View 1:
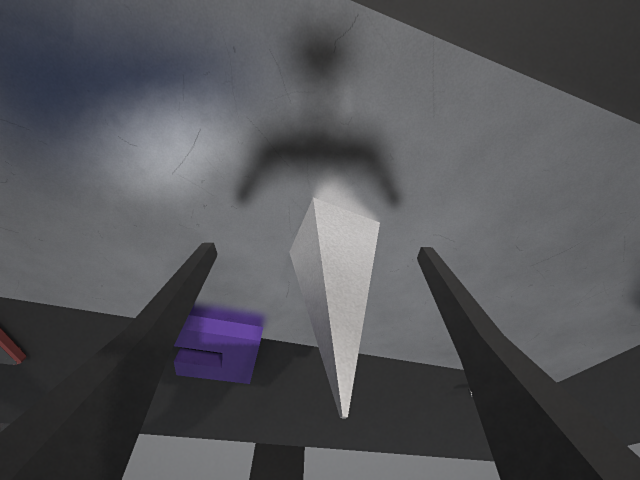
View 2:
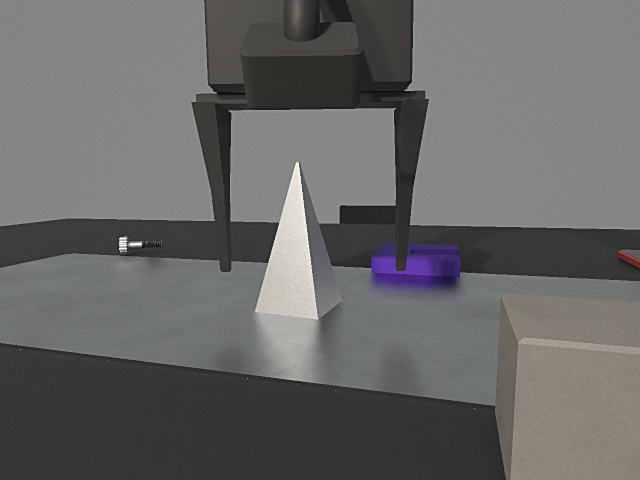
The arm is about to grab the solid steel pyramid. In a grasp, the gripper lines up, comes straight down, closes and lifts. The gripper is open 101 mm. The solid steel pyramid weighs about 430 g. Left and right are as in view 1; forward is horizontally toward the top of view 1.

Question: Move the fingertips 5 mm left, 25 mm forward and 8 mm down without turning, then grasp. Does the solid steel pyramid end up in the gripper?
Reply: No
